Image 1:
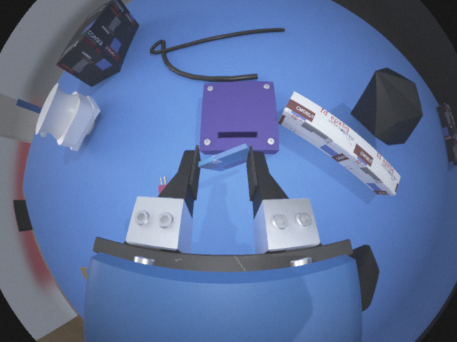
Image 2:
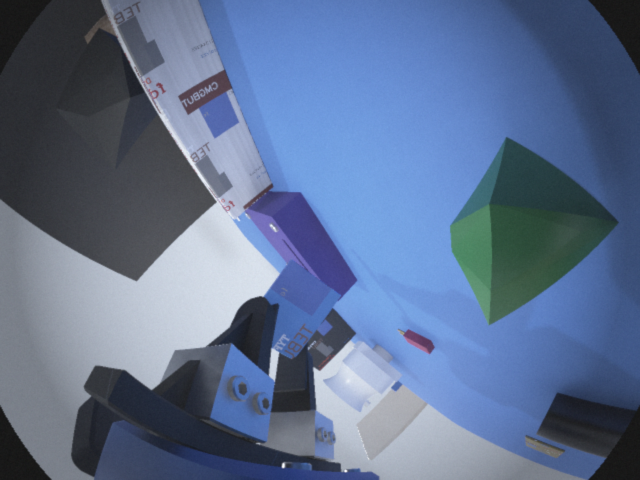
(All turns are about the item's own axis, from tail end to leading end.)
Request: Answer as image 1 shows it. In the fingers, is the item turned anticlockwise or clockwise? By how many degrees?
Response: 18° anticlockwise
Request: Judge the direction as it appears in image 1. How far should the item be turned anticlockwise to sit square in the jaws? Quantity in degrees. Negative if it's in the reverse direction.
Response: -18
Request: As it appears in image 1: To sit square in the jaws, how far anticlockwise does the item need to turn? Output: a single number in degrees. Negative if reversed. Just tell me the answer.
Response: -18
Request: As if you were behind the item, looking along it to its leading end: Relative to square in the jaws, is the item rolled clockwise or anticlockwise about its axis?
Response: anticlockwise
